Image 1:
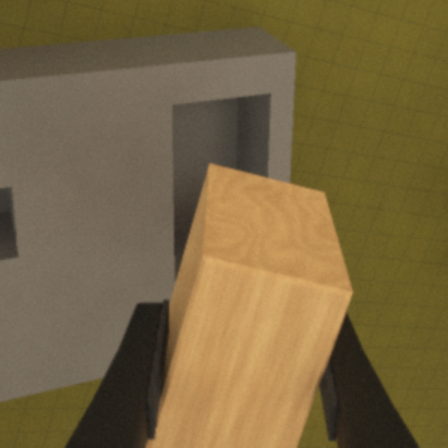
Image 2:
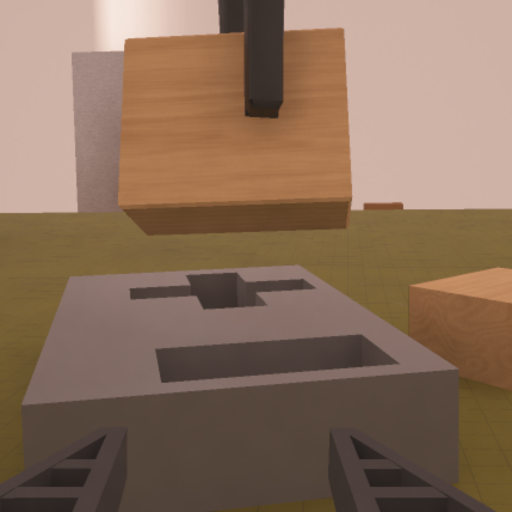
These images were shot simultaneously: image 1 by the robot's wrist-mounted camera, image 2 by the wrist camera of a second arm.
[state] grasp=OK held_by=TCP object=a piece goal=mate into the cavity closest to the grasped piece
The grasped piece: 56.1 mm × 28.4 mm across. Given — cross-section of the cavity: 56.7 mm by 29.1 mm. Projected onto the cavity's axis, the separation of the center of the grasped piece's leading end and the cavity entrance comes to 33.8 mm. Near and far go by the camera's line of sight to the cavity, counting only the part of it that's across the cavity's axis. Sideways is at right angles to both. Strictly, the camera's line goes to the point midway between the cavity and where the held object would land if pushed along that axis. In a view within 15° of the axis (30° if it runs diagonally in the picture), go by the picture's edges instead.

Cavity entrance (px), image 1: (221,189)
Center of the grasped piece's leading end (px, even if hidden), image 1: (236,276)
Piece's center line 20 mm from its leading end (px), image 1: (236,323)
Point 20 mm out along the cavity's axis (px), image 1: (246,223)
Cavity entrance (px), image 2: (272,356)
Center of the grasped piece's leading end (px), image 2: (240,219)
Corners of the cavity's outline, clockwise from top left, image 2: (155,348), (361,334), (400,363), (161,383)
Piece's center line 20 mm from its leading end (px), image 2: (240,146)
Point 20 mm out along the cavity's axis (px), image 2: (270,277)
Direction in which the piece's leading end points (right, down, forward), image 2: [0.02, 0.96, -0.27]
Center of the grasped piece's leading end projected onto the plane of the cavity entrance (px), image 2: (243,349)
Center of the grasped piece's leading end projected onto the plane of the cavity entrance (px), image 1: (195,212)

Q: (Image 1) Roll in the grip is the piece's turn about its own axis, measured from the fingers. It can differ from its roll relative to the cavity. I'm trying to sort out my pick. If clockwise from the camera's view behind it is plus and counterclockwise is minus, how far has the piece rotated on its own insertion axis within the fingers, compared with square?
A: 15°

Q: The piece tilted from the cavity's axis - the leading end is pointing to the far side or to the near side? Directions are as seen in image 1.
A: Far side

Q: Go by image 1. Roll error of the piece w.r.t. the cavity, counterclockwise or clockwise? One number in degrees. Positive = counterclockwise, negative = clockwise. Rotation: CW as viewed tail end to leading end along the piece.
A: -15

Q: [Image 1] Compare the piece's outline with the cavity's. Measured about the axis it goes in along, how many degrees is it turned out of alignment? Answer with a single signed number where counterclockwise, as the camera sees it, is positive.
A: -15 degrees

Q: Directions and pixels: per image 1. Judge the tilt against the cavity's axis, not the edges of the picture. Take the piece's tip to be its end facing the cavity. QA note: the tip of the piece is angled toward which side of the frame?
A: Right

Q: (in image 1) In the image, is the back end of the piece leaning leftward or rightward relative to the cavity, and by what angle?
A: Leftward, 15°

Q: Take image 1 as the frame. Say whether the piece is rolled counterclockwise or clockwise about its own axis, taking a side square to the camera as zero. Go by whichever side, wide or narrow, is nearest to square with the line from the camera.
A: Clockwise

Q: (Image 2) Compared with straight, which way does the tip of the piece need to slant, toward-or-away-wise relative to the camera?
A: Away from the camera

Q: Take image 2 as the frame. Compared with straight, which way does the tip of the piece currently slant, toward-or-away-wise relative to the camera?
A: Toward the camera
